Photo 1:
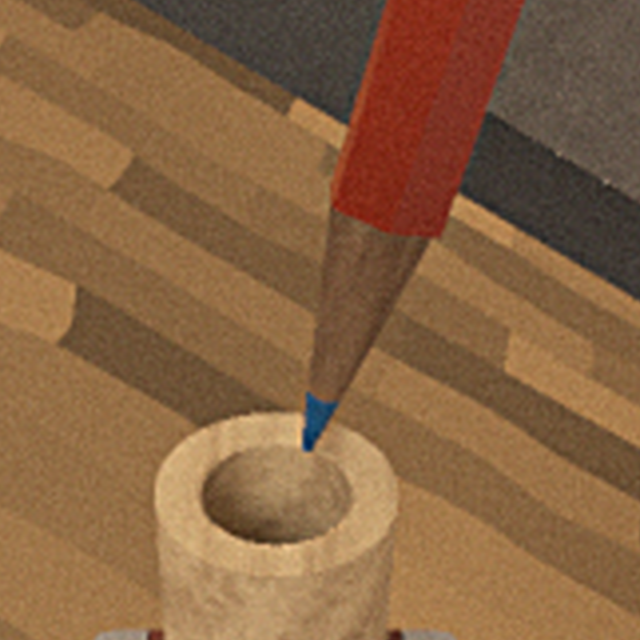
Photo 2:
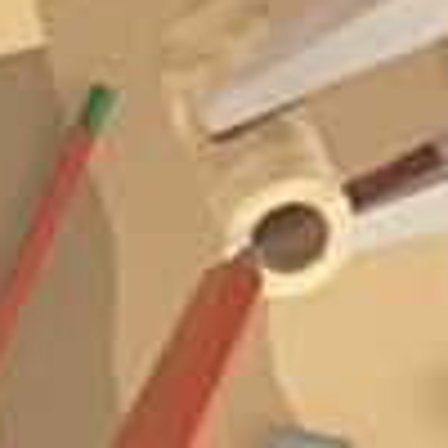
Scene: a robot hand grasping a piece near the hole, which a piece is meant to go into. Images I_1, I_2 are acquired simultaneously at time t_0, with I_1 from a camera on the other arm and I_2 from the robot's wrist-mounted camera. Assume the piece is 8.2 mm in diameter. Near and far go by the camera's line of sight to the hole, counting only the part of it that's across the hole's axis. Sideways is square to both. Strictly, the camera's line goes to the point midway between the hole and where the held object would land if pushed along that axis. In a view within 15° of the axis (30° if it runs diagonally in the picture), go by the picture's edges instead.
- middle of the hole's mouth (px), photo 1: (276, 489)
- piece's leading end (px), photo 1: (306, 449)
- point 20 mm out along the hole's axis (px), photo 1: (277, 226)
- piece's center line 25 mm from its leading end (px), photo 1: (423, 93)
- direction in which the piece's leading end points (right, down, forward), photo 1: [-0.27, 0.85, 0.46]
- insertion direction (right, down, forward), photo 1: [0.00, 0.75, 0.66]
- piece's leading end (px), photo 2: (256, 242)
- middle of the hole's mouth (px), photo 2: (289, 239)
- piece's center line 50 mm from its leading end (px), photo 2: (179, 399)
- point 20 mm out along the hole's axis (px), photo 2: (319, 317)
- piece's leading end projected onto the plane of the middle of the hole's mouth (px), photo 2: (255, 241)
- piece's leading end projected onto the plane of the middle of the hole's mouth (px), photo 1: (306, 452)
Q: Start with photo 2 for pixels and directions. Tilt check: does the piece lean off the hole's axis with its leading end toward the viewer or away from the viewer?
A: away
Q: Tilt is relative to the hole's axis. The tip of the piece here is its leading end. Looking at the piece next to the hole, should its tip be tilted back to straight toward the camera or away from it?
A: Its tip should be tilted back toward the camera.
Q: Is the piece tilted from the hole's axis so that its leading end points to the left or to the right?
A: right
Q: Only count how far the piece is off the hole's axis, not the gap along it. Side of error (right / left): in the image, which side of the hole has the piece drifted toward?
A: Left
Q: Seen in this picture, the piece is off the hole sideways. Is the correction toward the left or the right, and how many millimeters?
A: Toward the right, 4.0 mm
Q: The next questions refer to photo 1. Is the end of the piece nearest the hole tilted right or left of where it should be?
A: left
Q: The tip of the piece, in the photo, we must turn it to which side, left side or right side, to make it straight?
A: right
